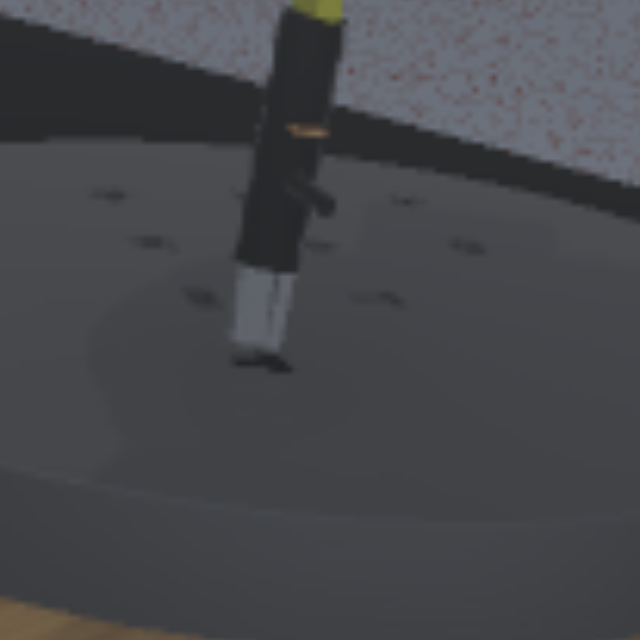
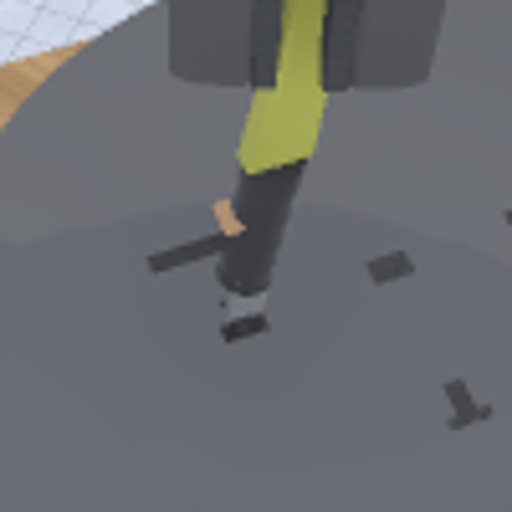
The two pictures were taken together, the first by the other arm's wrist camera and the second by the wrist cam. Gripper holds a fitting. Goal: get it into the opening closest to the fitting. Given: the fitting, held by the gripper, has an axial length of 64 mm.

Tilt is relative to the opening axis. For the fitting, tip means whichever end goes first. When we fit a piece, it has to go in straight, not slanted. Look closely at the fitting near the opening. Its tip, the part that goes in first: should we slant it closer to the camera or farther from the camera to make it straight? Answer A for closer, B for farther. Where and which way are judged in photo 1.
B

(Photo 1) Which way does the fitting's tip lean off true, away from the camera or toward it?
Toward

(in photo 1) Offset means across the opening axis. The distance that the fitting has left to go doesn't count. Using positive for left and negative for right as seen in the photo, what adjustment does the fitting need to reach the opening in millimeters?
-1.1 mm

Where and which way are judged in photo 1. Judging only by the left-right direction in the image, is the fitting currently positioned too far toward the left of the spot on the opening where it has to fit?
Yes

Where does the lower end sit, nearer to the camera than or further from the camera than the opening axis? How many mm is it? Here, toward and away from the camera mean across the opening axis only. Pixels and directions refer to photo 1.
Nearer, 0.4 mm

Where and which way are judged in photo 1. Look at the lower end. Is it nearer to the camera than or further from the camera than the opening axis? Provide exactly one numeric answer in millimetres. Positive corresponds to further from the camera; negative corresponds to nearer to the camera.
-0.4

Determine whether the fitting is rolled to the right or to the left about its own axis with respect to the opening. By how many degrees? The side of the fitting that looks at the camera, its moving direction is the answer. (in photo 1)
Can't tell exactly from this view: probably between 9° left and 23° right. A closer look or another angle would help.

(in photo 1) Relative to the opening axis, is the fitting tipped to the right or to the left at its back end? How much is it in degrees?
Right, 5°

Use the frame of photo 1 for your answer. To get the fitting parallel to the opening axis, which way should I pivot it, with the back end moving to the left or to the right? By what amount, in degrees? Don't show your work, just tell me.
Left, 5°
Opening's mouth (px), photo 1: [258, 361]
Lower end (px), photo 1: [250, 341]
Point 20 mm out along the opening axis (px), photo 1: [279, 177]
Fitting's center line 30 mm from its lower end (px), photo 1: [305, 60]
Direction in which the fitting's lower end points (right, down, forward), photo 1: [-0.19, 0.95, 0.25]
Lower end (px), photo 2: [237, 301]
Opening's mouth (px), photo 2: [239, 317]
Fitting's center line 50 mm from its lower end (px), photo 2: [297, 70]
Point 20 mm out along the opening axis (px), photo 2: [251, 230]
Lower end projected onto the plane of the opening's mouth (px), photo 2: [236, 309]
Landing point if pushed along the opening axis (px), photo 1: [248, 361]

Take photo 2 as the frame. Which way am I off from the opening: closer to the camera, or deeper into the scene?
Deeper into the scene.
